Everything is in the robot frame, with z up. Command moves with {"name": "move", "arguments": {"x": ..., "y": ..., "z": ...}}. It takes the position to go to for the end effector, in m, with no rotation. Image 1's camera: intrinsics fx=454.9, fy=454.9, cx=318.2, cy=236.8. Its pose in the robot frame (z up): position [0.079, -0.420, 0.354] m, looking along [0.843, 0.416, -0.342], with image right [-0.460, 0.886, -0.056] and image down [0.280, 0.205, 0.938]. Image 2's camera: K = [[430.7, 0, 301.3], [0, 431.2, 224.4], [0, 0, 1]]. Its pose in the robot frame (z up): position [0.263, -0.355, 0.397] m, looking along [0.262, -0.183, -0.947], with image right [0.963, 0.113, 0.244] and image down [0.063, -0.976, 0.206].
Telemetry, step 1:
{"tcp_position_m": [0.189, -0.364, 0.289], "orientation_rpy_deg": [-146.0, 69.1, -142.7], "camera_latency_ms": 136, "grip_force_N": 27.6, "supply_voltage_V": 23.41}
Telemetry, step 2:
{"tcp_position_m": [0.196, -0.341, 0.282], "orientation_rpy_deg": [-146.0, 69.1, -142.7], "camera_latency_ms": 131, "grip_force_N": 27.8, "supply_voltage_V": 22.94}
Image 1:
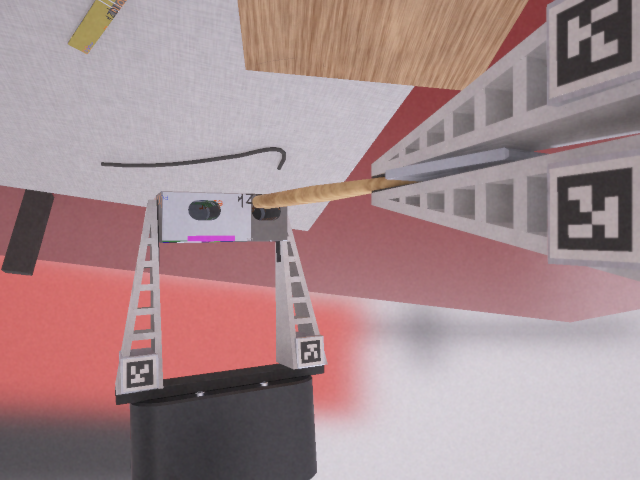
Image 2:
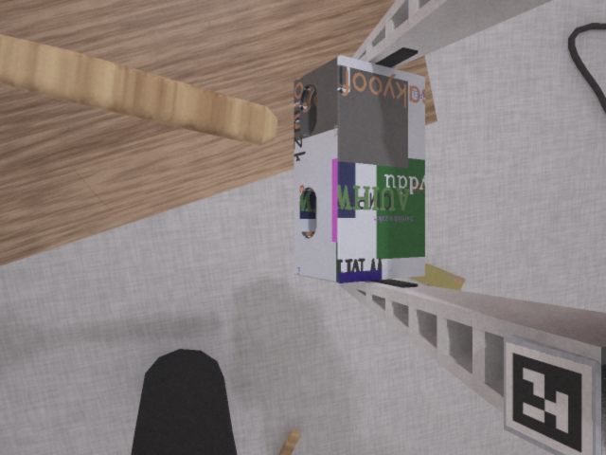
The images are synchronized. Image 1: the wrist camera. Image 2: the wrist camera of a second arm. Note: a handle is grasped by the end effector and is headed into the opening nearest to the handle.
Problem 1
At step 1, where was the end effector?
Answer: [0.189, -0.364, 0.289]
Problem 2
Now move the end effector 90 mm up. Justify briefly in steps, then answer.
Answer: Now at [0.196, -0.341, 0.282]
Move by [0.000, 0.000, 0.090]
x: 0.196 + 0.000 = 0.196
y: -0.341 + 0.000 = -0.341
z: 0.282 + 0.090 = 0.372
Answer: {"name": "move", "arguments": {"x": 0.196, "y": -0.341, "z": 0.372}}
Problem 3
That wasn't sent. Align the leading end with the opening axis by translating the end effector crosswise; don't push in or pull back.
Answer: {"name": "move", "arguments": {"x": 0.197, "y": -0.334, "z": 0.284}}
